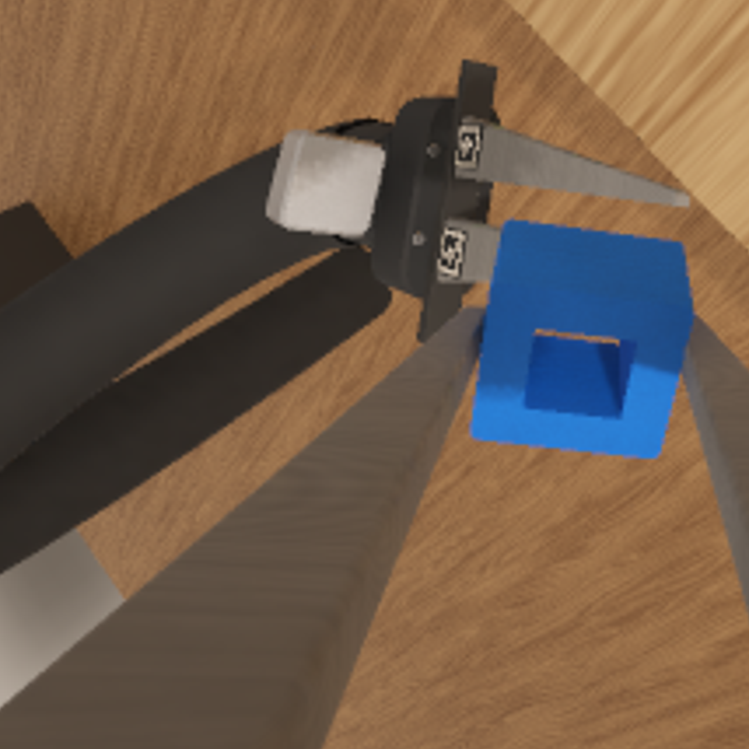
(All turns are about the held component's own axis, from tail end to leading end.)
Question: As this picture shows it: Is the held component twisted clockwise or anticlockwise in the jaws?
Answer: clockwise

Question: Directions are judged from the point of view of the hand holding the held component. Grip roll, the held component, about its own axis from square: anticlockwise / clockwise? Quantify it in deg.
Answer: clockwise, 7°

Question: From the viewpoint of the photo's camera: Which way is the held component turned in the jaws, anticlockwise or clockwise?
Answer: clockwise
